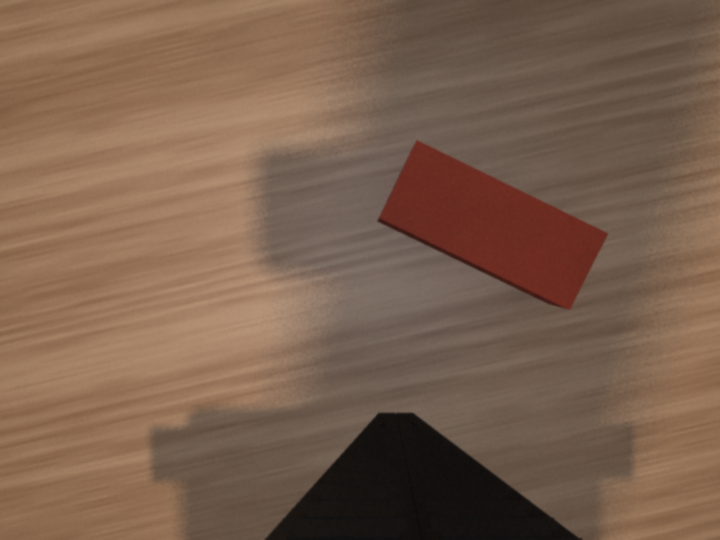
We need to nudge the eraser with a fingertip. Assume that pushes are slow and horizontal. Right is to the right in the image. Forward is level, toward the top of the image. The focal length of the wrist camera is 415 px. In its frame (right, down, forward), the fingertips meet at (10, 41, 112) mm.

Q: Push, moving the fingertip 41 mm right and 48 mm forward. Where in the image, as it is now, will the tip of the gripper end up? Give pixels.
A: (550, 242)

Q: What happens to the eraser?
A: It slides, and turns counterclockwise by about 30° (seen from above).

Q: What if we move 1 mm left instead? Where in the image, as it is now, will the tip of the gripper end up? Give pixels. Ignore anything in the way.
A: (390, 419)
